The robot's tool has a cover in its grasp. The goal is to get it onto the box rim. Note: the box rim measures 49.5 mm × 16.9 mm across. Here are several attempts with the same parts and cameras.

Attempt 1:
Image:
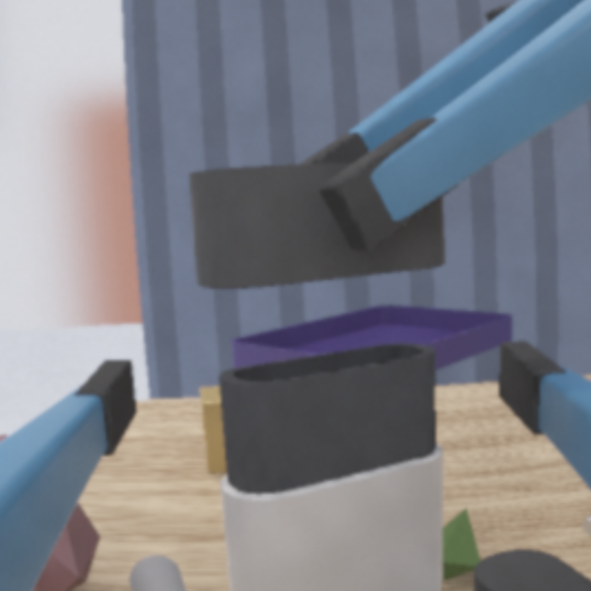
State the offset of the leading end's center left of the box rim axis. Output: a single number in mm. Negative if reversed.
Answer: 0
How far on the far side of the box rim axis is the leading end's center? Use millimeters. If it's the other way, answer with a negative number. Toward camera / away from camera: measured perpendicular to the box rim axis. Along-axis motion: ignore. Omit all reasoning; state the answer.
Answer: 0
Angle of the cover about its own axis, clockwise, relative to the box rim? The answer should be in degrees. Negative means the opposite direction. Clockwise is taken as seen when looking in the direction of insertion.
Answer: 0
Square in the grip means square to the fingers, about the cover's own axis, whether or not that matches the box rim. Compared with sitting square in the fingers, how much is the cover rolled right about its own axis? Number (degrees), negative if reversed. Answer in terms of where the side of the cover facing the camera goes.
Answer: 0
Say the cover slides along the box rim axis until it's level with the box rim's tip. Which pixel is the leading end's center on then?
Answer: (331, 362)
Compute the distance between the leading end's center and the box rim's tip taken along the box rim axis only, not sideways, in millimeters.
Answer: 19 mm

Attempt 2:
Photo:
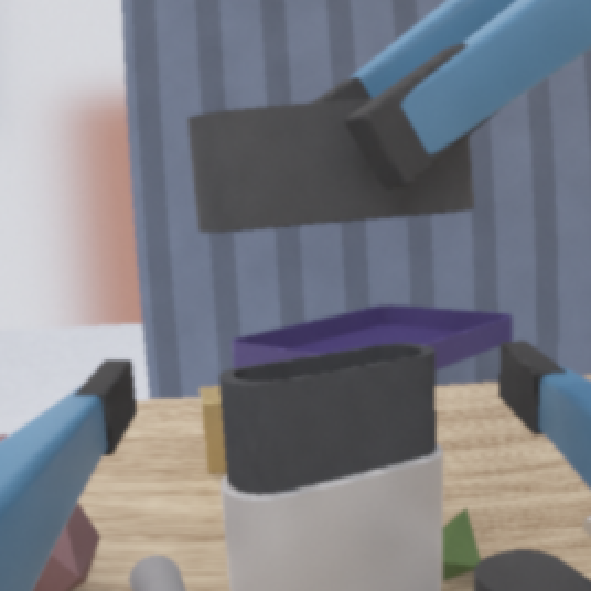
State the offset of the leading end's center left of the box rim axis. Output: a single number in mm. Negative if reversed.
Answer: -3
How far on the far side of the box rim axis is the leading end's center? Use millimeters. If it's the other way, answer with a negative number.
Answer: -6
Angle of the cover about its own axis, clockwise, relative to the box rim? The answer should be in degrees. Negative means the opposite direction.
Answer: 23
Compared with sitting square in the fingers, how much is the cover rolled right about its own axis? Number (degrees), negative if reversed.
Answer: -23
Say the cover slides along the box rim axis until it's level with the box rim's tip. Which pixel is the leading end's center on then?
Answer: (345, 367)
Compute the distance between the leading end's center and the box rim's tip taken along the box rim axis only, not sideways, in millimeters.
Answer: 30 mm

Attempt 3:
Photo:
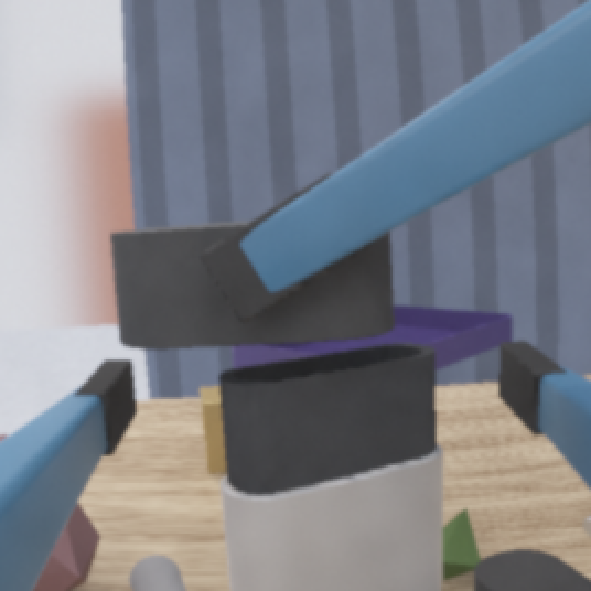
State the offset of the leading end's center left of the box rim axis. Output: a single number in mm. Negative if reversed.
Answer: 15
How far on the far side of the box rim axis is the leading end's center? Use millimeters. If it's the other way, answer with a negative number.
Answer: -8
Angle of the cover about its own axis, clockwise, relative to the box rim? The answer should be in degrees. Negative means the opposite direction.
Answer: 28
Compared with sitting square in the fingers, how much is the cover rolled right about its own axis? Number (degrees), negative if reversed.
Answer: 0
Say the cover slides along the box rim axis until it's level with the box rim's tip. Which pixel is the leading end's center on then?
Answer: (258, 374)
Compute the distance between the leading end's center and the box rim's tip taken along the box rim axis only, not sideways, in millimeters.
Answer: 8 mm

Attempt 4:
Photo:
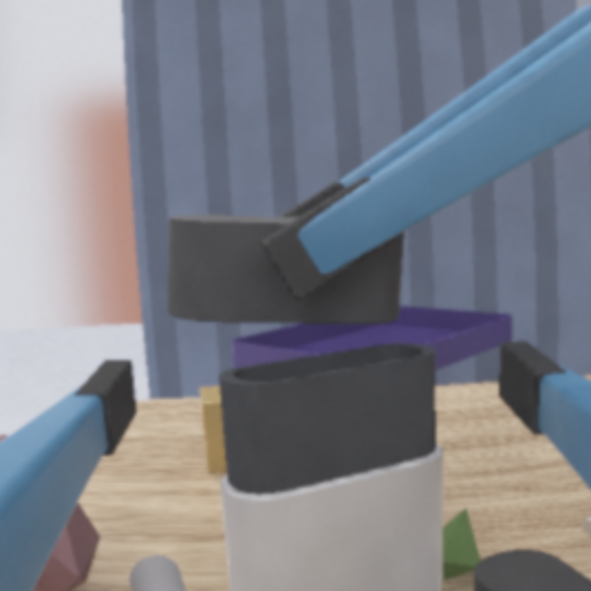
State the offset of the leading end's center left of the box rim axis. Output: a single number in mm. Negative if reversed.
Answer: 10
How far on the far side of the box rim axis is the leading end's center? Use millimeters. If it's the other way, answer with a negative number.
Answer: 20
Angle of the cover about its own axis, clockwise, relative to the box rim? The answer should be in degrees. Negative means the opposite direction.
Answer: 17
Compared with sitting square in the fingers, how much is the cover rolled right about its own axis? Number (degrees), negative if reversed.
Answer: 0
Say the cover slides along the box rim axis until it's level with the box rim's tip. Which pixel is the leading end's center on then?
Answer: (286, 345)
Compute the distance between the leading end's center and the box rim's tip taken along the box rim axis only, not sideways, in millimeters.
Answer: 8 mm

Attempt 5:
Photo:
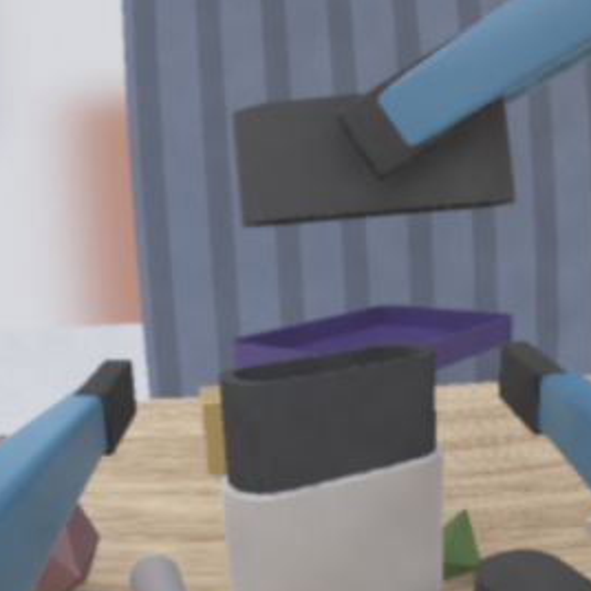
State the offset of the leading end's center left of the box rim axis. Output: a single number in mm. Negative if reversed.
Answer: -11
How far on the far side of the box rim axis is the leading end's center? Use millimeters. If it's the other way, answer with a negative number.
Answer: -5
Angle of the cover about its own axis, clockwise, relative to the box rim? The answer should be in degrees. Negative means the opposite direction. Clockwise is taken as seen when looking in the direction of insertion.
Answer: 28
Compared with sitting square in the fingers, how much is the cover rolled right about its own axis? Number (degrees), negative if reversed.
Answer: 0
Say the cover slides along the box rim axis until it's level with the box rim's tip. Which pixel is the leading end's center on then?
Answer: (386, 364)
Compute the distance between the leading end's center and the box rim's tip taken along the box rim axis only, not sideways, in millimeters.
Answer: 31 mm
